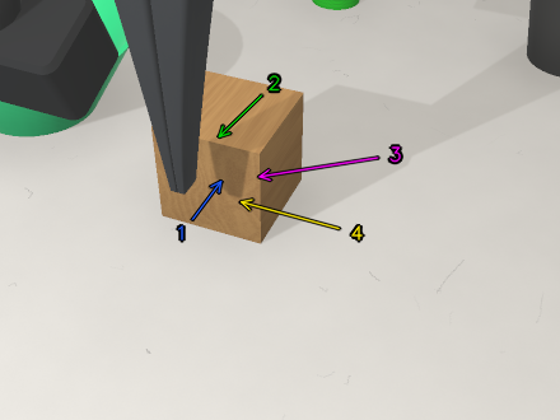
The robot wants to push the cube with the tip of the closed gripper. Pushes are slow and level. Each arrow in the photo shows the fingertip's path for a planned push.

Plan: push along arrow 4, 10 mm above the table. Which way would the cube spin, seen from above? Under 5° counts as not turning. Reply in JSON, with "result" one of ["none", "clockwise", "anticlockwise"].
{"result": "clockwise"}
